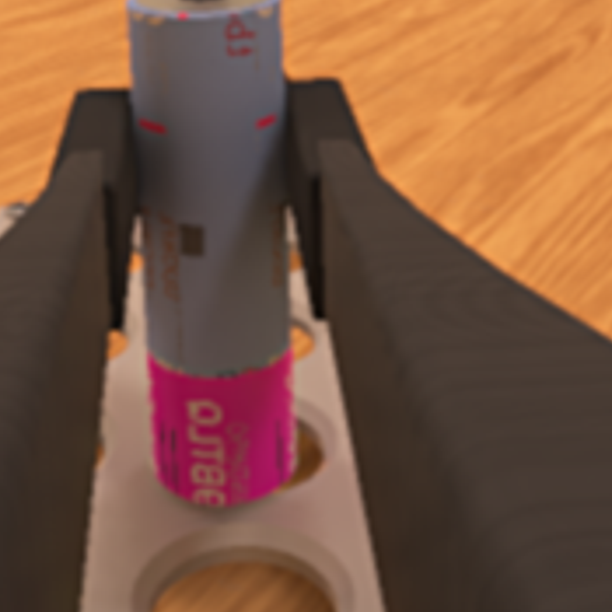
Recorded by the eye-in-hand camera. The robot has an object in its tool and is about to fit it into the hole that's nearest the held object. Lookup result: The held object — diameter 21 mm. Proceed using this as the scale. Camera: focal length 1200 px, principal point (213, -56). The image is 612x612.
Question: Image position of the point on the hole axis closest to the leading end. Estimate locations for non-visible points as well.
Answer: (245, 431)
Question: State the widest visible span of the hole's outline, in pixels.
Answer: 157 px
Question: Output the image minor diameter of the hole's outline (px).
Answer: 91 px
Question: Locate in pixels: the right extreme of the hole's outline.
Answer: (324, 435)
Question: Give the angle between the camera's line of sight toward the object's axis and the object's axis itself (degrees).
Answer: 56°
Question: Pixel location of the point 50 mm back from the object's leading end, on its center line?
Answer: (209, 135)
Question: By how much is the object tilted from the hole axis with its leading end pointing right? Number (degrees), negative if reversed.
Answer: 0
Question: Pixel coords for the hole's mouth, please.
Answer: (246, 438)
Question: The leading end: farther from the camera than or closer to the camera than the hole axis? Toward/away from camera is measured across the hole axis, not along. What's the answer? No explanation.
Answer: Closer
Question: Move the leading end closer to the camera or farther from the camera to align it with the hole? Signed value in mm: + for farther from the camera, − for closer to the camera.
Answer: 7.3
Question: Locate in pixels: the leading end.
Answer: (224, 461)
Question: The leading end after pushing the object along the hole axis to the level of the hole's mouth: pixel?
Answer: (224, 468)
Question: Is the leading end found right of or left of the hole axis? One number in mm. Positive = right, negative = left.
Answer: -3.4
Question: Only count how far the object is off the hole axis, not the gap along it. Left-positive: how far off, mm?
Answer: 3.4 mm
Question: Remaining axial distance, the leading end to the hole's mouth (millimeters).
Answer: 1.2 mm
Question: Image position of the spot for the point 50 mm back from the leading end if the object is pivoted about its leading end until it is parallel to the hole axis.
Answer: (210, 134)
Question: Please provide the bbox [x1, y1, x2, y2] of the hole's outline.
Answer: [167, 395, 324, 486]
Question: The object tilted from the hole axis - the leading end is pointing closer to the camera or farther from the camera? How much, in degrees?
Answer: Farther, 1°
